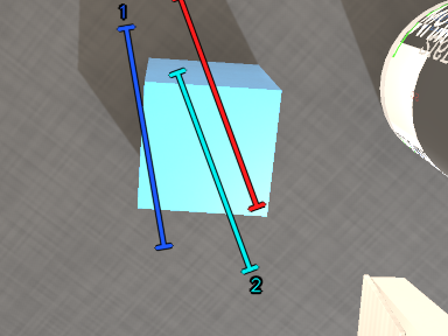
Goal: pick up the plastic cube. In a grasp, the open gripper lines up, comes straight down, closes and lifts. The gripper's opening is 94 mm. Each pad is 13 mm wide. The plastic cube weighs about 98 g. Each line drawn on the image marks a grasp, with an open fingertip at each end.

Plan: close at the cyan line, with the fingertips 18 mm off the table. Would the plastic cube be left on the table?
Yes
